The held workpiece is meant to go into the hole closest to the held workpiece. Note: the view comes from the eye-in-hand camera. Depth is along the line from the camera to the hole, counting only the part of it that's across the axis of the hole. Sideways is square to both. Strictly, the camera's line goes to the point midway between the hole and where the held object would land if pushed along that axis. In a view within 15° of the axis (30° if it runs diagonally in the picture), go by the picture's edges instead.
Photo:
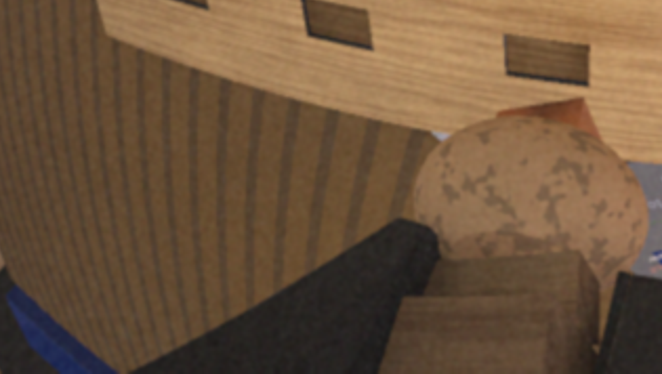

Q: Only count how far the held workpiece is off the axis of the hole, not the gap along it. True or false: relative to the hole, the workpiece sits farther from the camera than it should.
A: True

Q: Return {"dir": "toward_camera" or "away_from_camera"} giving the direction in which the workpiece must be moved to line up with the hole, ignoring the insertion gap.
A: {"dir": "toward_camera"}

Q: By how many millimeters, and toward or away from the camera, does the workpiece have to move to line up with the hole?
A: 3.6 mm toward the camera.

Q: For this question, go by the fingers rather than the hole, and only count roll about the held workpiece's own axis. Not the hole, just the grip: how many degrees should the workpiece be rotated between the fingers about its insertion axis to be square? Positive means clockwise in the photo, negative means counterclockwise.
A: 20°

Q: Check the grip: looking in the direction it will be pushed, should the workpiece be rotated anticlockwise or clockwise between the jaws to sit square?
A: It should be rotated clockwise between the jaws.

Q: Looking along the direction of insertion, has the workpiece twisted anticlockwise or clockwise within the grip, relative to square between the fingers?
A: anticlockwise

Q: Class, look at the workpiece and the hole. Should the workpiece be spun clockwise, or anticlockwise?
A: clockwise

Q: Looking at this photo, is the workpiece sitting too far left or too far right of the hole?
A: It's sitting too far right.

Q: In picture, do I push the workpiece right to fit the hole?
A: No

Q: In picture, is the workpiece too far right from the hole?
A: Yes
